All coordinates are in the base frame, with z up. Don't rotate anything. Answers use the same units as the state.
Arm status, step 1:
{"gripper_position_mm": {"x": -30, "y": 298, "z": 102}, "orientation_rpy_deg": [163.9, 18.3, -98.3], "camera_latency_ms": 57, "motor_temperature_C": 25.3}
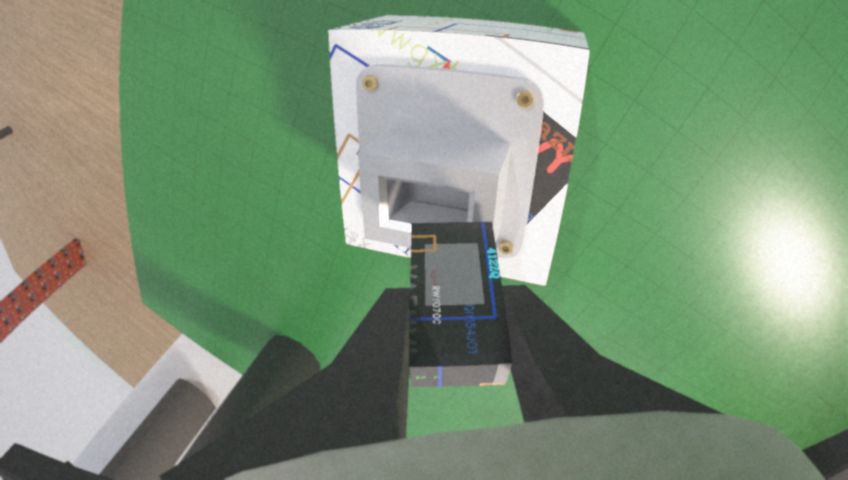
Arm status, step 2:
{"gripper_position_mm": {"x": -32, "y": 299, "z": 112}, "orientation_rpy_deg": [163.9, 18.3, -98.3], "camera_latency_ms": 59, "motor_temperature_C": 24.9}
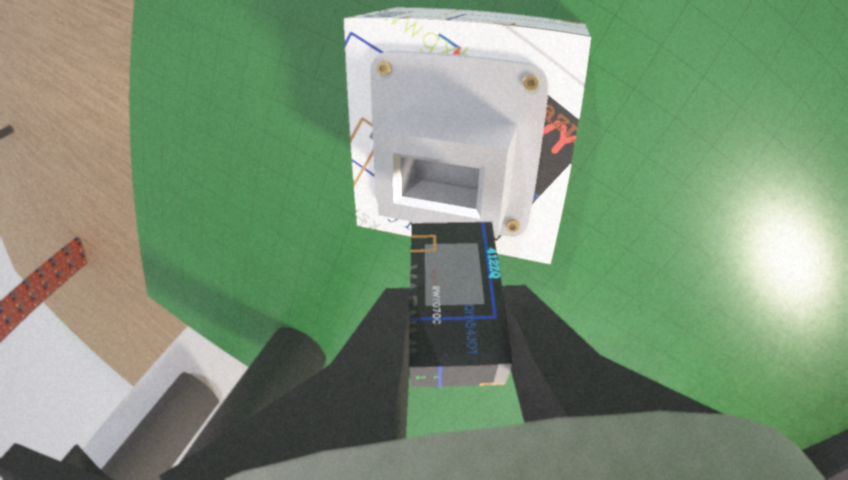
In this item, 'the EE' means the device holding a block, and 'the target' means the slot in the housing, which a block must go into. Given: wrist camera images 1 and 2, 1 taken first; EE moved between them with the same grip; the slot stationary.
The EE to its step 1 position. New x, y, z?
{"x": -30, "y": 298, "z": 102}
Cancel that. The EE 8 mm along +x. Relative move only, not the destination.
{"x": 8, "y": 0, "z": 0}
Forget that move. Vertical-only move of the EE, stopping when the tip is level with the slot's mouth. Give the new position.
{"x": -32, "y": 299, "z": 96}
